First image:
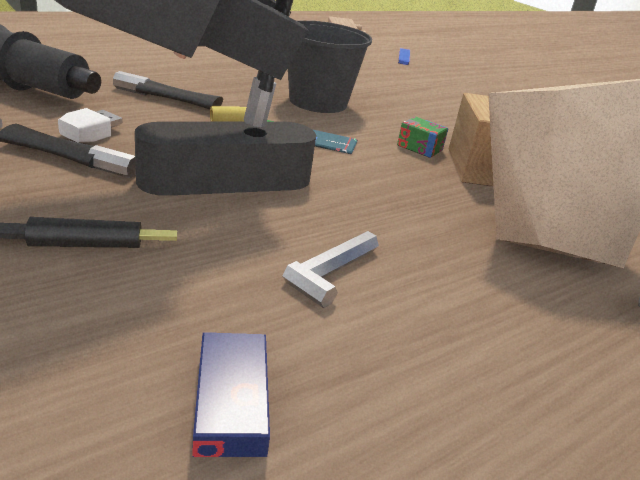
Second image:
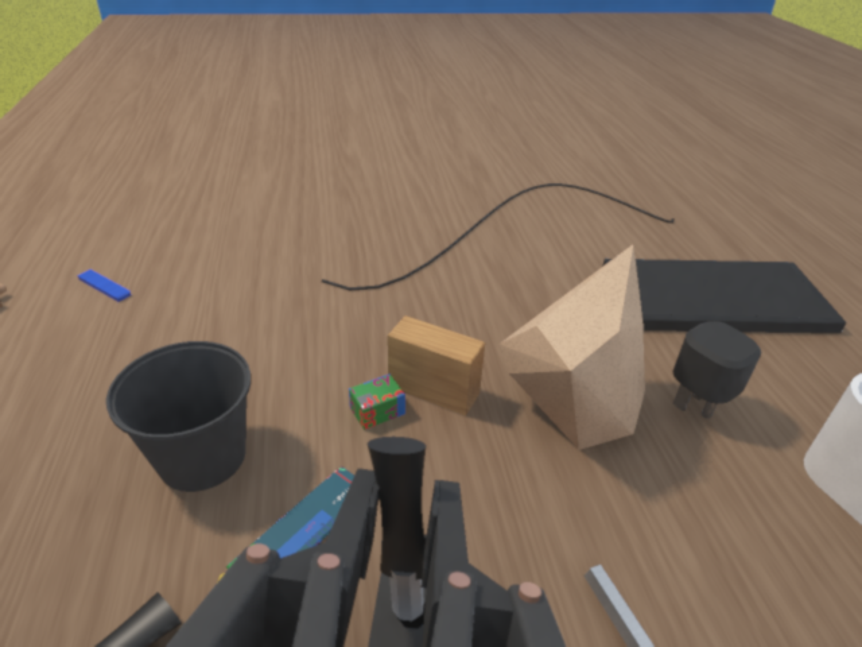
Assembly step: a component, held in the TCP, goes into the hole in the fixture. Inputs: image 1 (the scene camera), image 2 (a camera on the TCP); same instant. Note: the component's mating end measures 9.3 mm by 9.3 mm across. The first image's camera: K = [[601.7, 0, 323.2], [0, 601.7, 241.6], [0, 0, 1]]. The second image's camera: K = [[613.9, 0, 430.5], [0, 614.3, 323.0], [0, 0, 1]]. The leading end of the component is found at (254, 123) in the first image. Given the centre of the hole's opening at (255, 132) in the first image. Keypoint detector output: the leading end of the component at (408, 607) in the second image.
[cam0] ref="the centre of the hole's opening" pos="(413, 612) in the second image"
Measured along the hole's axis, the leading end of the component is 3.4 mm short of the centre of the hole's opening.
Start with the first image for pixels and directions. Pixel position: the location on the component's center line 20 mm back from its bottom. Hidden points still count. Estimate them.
(265, 78)

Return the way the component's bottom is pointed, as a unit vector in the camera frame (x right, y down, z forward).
[-0.28, 0.88, 0.39]

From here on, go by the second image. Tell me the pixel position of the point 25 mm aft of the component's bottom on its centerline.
(404, 549)

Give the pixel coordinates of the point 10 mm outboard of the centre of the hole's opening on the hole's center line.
(413, 596)

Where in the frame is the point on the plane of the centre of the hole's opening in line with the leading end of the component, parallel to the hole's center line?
(408, 612)

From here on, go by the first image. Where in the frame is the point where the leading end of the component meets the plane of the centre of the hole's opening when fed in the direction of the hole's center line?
(253, 130)

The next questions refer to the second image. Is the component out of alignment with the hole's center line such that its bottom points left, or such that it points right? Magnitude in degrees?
4° right

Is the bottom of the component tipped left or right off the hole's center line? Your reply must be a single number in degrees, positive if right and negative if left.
4

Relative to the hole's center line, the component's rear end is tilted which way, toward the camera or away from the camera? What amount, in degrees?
11° away

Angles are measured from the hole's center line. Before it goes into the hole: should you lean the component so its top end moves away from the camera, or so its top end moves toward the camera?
toward

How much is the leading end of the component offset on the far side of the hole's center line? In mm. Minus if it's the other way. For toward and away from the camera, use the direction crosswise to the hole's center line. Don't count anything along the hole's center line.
-0.1
